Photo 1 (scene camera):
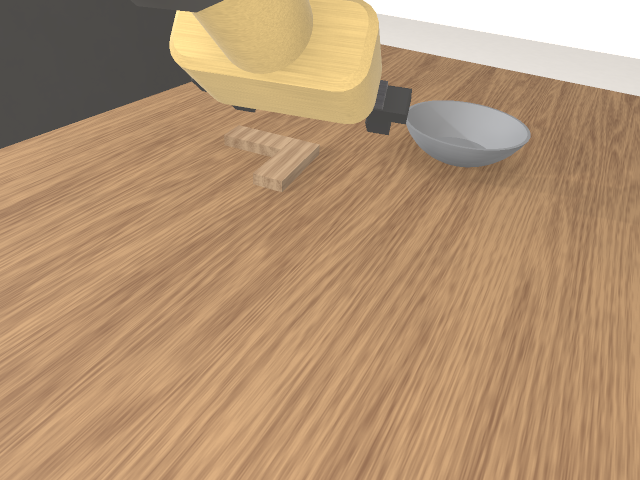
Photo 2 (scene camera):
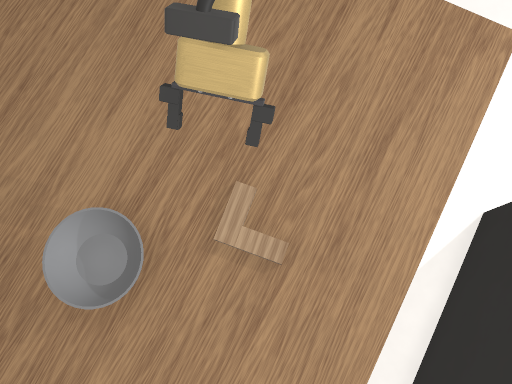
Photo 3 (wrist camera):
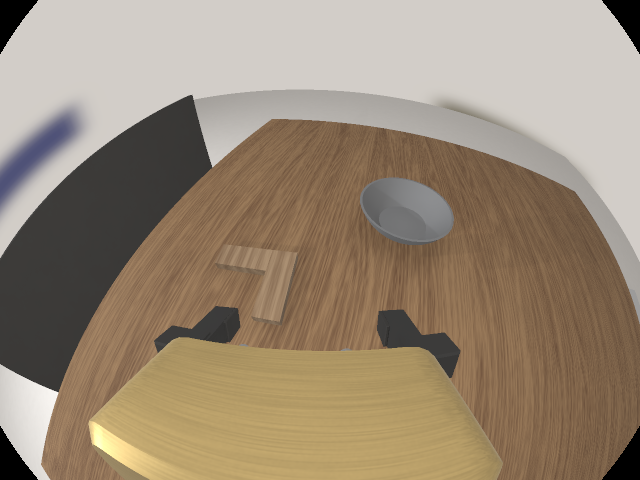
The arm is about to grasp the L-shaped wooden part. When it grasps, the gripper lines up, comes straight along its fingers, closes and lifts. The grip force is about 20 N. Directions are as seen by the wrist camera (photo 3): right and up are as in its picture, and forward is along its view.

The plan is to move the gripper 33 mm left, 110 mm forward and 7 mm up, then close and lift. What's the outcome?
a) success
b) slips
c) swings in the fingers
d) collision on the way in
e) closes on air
a

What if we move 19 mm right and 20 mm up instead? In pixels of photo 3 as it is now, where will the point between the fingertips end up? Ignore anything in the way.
(341, 286)

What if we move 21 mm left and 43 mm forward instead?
(282, 301)

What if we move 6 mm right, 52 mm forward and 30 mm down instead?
(319, 333)

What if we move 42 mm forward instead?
(310, 301)

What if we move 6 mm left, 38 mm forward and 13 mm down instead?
(302, 319)

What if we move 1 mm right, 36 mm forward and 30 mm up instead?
(311, 262)

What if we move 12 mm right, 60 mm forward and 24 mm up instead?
(325, 266)

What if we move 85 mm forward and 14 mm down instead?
(312, 303)
